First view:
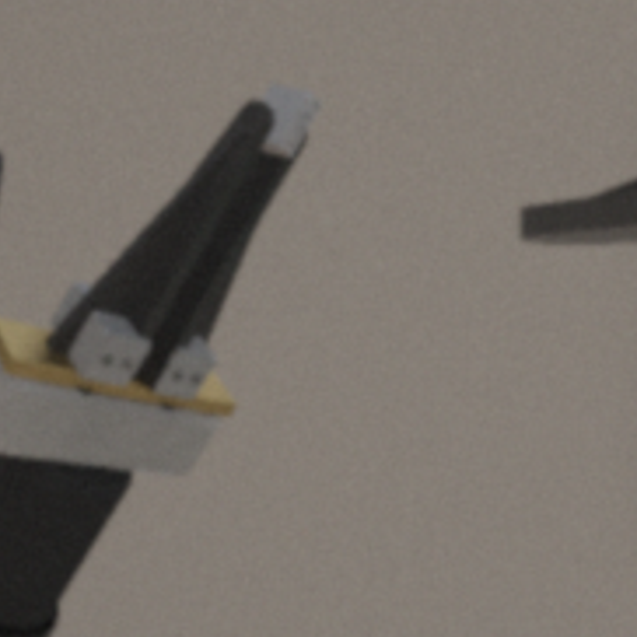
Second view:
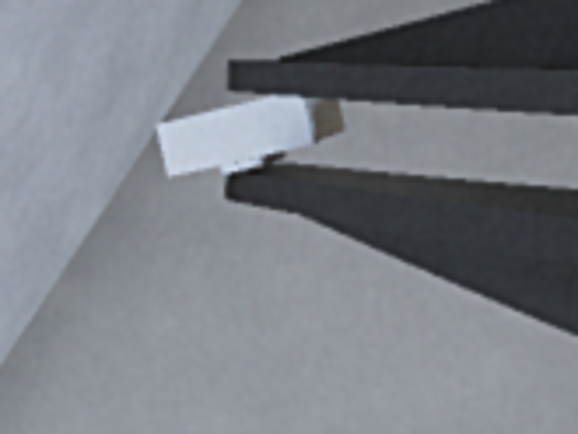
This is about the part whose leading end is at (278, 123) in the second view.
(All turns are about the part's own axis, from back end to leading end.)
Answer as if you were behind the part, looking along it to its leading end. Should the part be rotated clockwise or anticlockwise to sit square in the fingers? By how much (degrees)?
15.1° clockwise
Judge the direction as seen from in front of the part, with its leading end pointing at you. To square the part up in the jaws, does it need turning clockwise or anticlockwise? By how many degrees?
15.1° anticlockwise
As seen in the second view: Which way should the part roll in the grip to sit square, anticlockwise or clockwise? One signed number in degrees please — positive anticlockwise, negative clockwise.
-15.1
